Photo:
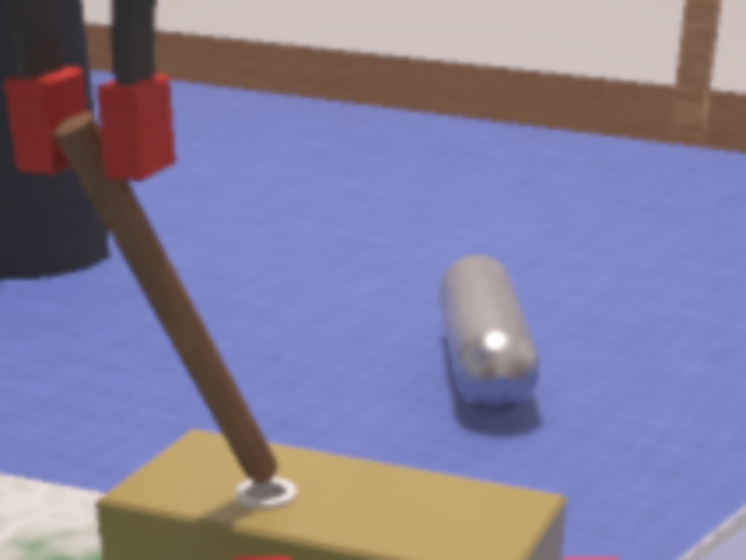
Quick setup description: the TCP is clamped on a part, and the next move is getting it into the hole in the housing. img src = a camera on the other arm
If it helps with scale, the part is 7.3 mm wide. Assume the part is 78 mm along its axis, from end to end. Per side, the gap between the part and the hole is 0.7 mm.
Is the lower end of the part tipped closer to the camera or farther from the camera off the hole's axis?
farther
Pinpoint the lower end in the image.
[267, 479]
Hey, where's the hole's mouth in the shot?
[265, 490]
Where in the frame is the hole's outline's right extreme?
[286, 489]
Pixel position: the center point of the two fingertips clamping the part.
[98, 167]
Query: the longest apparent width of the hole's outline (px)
43
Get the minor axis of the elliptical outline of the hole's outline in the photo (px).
18
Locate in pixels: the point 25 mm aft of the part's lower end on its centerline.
[213, 380]
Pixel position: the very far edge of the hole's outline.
[265, 481]
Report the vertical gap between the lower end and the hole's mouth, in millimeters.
1.8
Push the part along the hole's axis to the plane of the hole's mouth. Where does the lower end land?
[267, 487]
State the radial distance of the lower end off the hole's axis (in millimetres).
1.7
